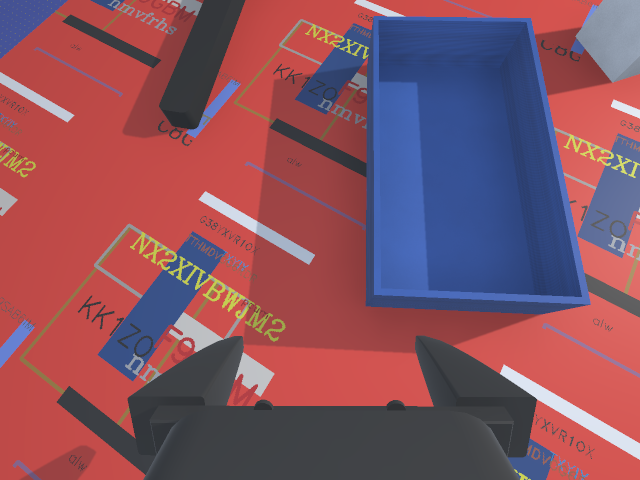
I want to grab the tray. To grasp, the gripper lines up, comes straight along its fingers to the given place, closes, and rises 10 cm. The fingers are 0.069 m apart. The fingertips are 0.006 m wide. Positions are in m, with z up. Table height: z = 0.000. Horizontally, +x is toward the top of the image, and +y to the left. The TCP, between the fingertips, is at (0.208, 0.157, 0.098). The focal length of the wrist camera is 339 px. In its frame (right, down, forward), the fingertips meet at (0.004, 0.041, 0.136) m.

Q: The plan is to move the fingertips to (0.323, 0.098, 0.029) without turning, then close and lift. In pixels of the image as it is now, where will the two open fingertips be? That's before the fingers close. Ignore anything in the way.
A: (362, 174) and (461, 173)

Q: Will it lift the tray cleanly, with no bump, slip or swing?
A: Yes

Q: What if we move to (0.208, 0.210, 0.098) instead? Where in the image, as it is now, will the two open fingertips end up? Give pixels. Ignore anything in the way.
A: (112, 342) and (281, 342)

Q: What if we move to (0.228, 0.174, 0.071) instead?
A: (226, 301) and (364, 300)
